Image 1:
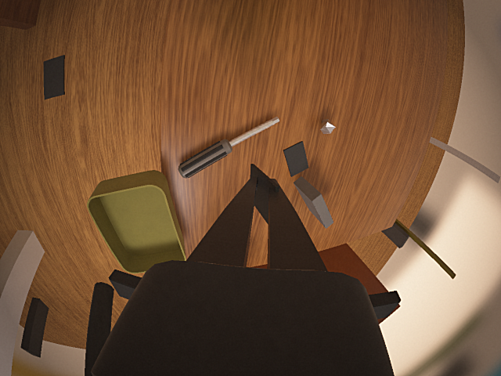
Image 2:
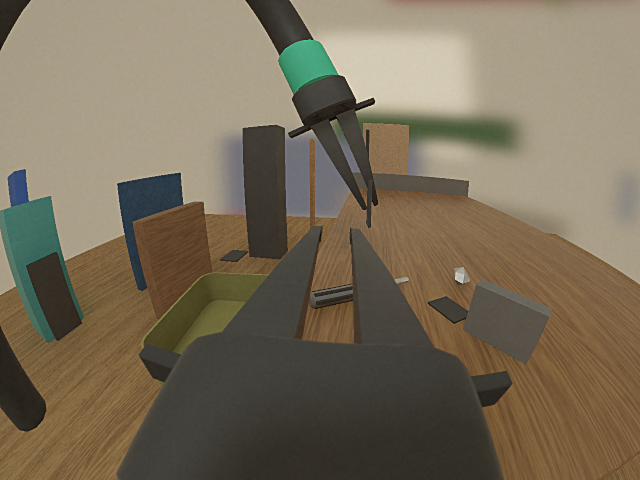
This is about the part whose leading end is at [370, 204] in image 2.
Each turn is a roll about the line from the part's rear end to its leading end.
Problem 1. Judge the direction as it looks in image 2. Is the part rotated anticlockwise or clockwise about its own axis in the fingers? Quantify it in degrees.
24 degrees clockwise
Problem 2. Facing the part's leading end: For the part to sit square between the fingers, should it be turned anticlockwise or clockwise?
Anticlockwise
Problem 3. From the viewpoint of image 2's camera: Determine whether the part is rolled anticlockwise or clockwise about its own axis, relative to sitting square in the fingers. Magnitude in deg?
24 degrees clockwise
